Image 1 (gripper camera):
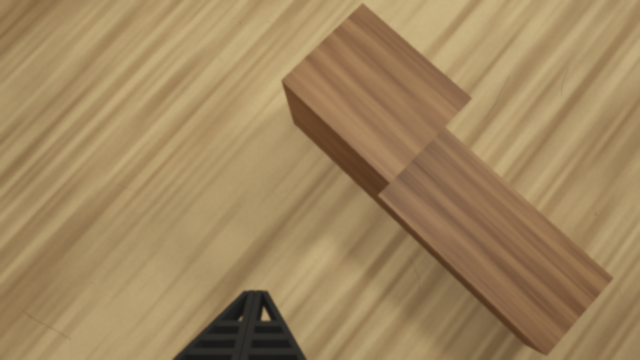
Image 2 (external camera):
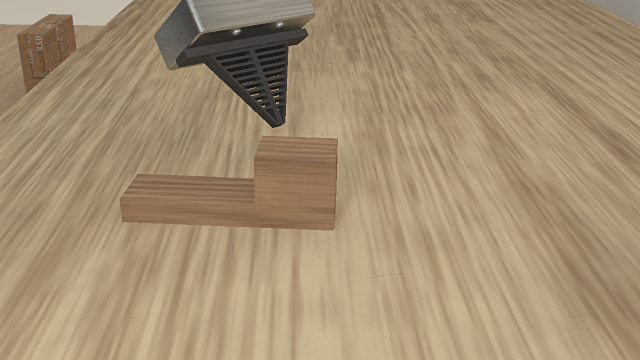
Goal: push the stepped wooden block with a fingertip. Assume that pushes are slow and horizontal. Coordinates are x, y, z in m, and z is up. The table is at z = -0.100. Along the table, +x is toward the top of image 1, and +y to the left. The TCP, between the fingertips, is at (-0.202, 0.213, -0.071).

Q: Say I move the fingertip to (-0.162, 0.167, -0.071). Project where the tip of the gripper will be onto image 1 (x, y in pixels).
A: (406, 163)

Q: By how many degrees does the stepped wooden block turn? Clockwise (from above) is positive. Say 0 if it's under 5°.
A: 0

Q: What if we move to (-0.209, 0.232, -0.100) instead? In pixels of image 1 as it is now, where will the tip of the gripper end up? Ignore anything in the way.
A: (218, 305)

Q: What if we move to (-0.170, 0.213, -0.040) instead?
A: (236, 171)

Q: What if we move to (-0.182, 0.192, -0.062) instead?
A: (325, 228)
